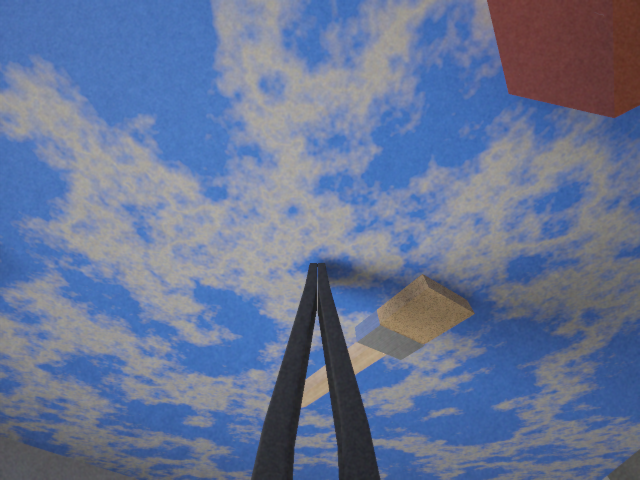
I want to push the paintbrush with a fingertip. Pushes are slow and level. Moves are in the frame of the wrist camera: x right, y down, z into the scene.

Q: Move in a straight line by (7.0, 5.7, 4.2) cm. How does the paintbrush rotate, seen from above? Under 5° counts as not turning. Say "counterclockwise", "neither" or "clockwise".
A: clockwise
